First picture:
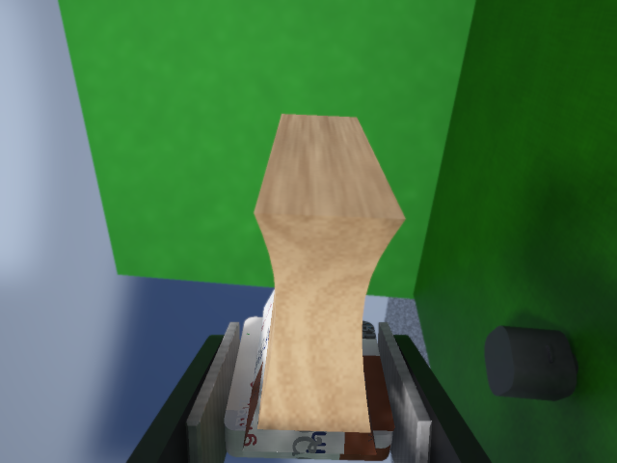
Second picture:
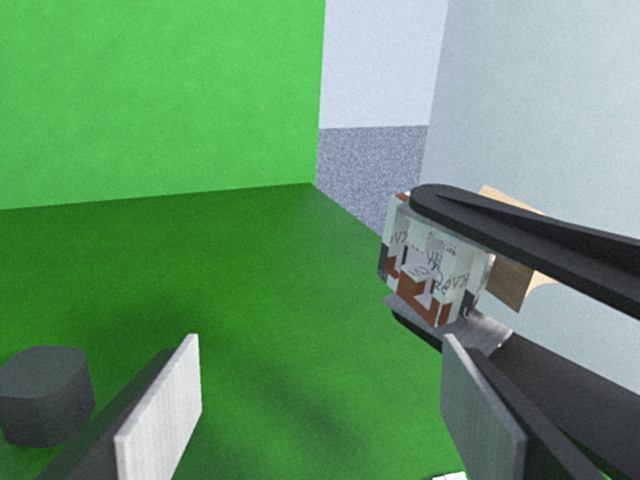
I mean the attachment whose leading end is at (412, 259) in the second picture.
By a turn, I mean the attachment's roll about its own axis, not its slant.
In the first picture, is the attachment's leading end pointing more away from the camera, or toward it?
Away
